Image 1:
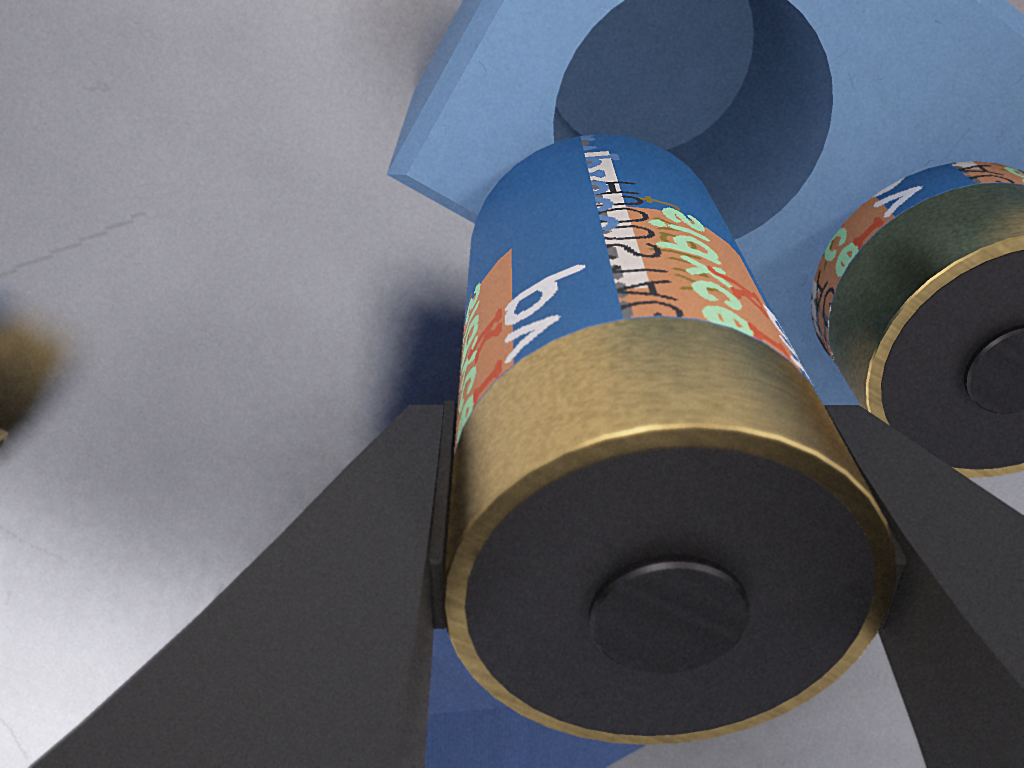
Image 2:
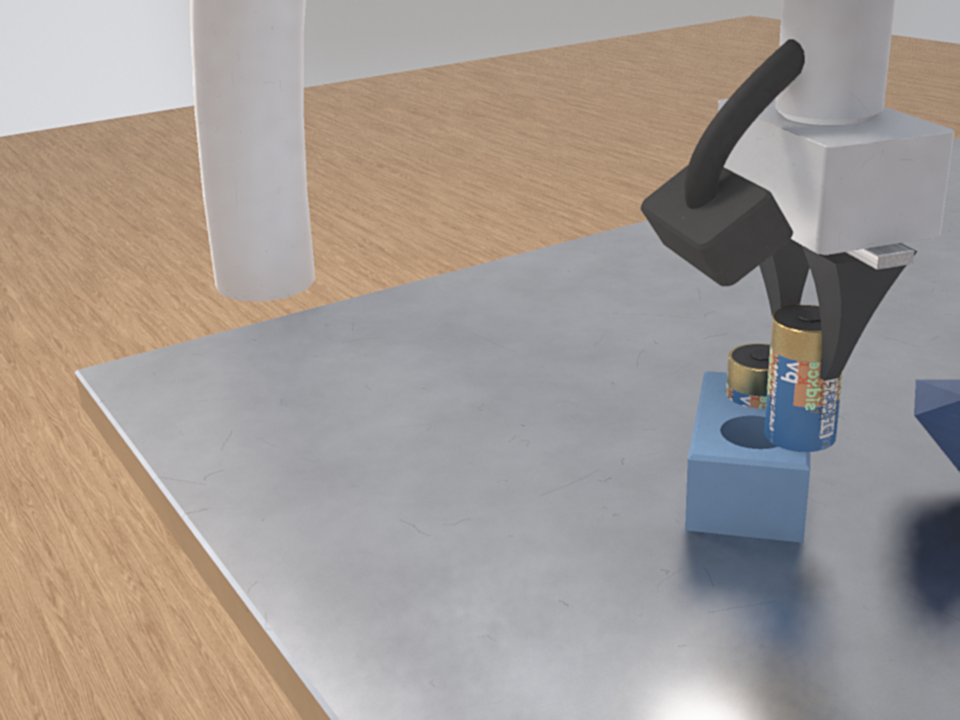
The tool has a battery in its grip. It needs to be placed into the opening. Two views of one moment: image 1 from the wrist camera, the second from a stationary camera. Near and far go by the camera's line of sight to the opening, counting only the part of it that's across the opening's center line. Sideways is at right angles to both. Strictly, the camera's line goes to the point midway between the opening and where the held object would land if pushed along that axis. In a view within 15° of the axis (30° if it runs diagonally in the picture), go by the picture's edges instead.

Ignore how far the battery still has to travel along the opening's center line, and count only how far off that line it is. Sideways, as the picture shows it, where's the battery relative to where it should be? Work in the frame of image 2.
Too far right
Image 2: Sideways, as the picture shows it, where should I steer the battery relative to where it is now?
Further left
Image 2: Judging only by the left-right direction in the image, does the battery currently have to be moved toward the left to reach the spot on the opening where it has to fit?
Yes
